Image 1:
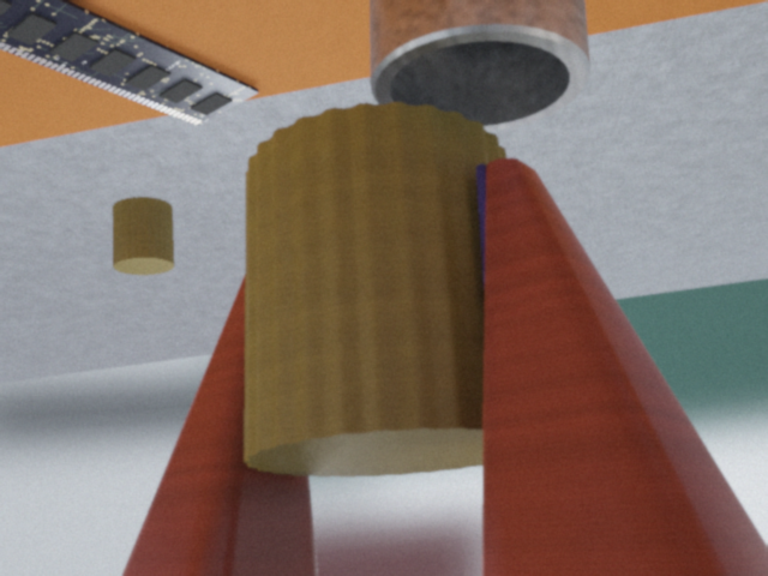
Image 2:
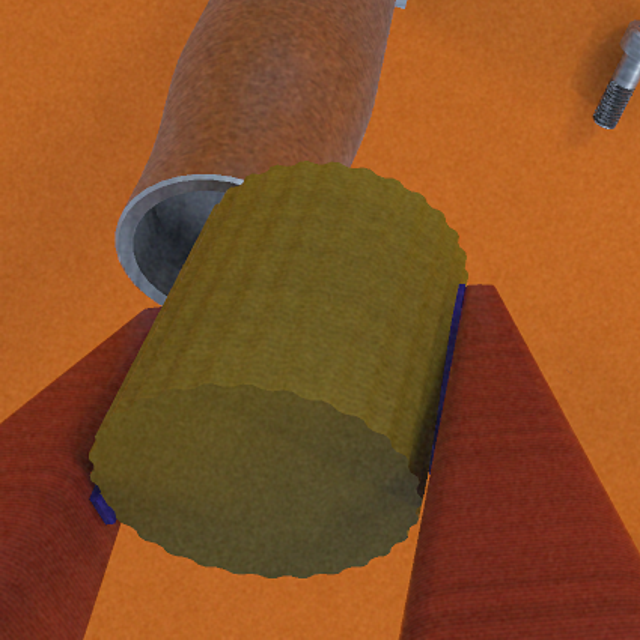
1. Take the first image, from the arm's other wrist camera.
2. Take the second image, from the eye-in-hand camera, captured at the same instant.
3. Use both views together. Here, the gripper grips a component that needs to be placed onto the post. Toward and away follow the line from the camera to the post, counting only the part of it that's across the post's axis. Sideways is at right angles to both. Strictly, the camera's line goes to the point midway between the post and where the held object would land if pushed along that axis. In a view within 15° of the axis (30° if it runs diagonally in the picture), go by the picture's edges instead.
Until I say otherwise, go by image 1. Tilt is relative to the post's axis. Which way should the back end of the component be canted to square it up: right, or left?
It should be canted left.
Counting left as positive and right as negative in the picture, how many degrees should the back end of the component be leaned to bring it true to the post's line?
3°
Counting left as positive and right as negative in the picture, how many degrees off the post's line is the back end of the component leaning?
-3°
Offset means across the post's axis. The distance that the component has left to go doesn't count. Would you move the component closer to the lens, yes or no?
Yes
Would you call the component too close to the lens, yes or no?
No
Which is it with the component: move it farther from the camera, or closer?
Move it closer to the camera, 10 mm.
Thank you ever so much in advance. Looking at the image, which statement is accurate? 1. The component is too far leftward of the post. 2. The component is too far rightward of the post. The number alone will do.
1
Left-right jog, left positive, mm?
-11 mm
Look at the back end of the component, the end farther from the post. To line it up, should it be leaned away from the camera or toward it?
Away
